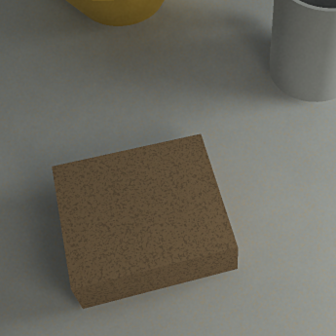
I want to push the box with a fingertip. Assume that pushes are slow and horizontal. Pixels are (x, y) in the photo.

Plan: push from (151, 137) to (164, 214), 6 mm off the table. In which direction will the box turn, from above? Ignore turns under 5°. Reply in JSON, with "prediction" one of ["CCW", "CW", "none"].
{"prediction": "CW"}

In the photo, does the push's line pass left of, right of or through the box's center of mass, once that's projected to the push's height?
Right of it

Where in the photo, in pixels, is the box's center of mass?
(144, 217)
